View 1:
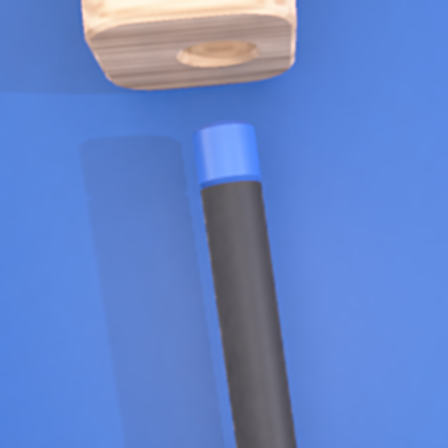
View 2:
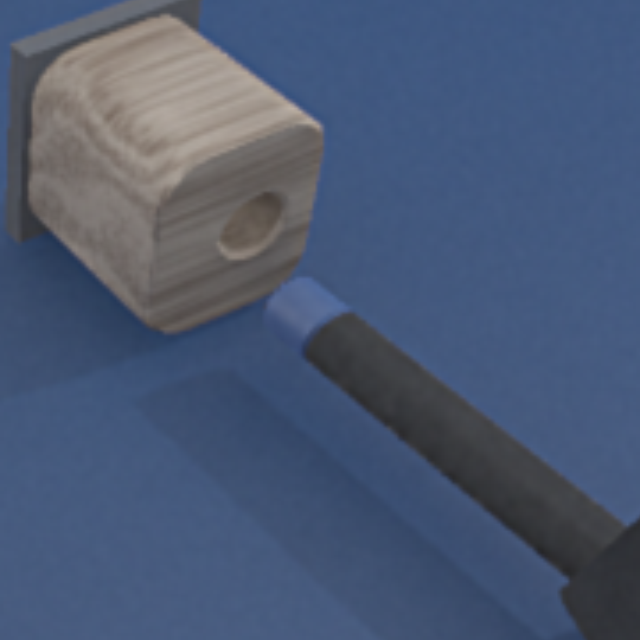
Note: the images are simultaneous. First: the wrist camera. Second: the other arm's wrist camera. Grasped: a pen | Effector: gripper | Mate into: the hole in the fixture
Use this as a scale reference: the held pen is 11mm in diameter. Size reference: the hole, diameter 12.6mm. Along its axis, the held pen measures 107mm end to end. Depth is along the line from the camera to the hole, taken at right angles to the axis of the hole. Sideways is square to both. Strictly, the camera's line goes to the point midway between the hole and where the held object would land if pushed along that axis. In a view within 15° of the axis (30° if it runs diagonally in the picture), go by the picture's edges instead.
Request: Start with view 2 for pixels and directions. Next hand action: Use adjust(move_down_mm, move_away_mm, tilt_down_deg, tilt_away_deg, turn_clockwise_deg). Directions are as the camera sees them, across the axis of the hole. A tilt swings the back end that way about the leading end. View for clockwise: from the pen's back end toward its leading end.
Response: adjust(-6.1, -6.5, 2, -2, 0)

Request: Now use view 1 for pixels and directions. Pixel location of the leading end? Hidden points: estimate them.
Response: [222, 126]

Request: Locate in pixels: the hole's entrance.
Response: [219, 54]

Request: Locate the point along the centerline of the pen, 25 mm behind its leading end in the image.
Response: [242, 268]

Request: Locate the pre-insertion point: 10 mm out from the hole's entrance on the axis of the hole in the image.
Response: [224, 114]

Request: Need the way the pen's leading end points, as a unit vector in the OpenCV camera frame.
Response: [-0.14, -0.99, -0.09]

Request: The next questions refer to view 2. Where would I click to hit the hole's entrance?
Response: [255, 225]

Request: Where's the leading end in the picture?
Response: [284, 300]

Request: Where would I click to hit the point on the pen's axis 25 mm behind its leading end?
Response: [401, 394]

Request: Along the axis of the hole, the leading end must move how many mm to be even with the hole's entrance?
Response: 10 mm

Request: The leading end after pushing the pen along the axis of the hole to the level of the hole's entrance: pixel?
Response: [245, 265]

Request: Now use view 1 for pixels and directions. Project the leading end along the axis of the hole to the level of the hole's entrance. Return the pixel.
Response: [217, 68]

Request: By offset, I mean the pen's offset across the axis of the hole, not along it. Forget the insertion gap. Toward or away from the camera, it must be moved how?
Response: Toward the camera

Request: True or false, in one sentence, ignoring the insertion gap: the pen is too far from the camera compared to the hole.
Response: True, it is too far from the camera.

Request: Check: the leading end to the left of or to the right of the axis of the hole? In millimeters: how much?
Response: left, 1 mm

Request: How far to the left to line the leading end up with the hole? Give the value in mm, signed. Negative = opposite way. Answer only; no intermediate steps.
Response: -1

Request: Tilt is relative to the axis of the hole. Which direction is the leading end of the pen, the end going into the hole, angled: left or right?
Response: left
